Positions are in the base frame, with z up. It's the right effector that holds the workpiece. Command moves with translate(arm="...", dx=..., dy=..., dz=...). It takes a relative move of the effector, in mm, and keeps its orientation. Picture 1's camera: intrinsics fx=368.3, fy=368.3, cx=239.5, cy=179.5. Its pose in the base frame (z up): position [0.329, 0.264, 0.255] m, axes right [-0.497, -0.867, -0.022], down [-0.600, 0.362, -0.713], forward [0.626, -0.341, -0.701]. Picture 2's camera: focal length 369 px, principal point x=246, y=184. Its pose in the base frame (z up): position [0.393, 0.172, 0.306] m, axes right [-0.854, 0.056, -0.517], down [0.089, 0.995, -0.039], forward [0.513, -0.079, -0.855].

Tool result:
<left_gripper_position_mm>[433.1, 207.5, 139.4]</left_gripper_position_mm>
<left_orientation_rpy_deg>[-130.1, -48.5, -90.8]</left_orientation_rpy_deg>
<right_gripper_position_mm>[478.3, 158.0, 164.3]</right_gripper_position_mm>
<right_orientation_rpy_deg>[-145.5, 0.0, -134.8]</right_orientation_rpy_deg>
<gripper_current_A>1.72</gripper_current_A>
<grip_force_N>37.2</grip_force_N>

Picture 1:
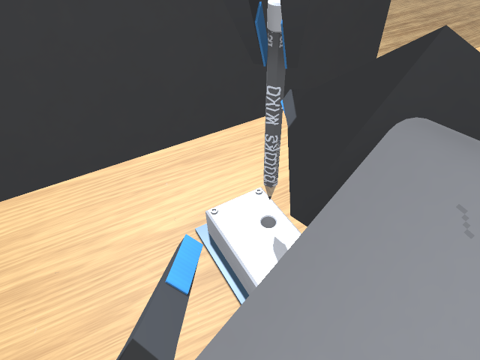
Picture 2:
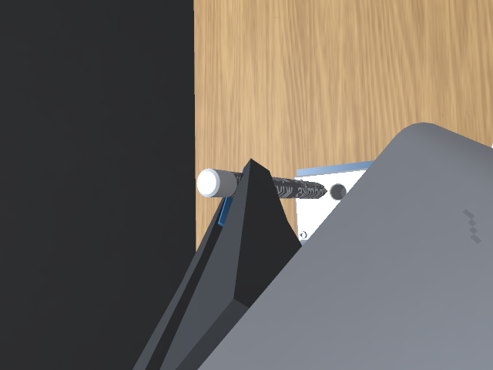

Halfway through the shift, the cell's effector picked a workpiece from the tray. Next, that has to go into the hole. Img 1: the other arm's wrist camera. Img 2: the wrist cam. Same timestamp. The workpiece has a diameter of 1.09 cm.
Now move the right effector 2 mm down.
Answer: translate(arm="right", dx=0.0, dy=0.0, dz=-2.0)
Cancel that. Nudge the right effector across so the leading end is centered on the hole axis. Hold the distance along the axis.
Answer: translate(arm="right", dx=0.1, dy=-0.1, dz=0.0)
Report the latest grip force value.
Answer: 37.2 N
